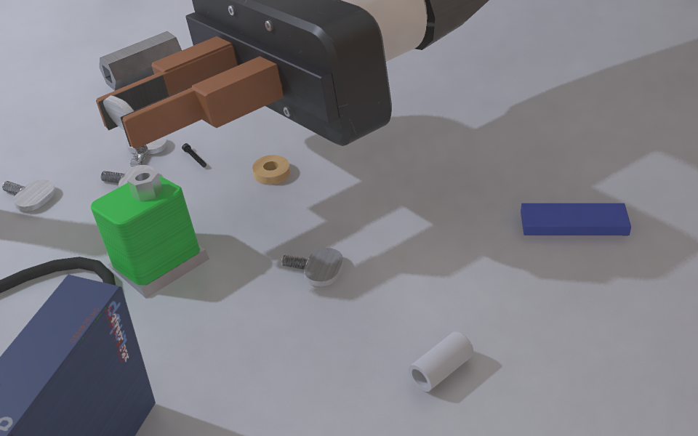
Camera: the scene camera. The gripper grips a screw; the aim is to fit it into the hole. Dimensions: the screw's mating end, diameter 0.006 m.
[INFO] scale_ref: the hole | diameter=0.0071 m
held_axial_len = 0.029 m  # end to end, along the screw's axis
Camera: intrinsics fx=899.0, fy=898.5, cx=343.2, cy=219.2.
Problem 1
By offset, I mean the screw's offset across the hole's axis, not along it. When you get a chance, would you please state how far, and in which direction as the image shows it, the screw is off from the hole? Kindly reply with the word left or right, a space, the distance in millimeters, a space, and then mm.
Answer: right 3.5 mm

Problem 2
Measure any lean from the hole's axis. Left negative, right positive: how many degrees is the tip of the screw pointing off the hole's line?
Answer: 9.2°
